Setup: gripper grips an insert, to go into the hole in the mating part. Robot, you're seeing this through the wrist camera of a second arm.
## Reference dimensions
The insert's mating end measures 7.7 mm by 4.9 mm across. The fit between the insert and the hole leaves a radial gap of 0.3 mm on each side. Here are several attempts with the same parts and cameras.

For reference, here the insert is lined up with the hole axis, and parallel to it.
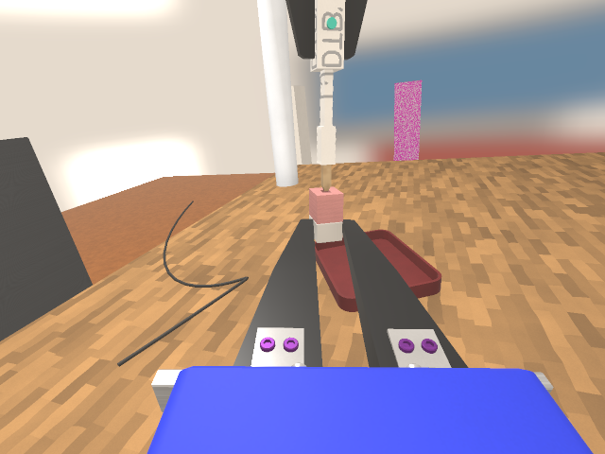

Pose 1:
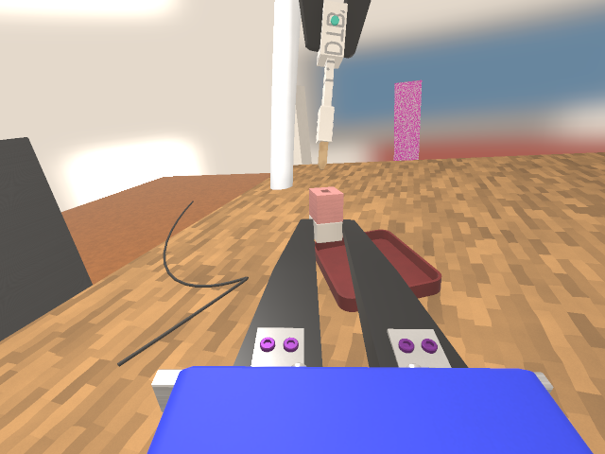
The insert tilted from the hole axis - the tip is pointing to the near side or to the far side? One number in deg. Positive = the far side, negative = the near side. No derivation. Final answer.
-18
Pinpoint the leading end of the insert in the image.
(321, 169)
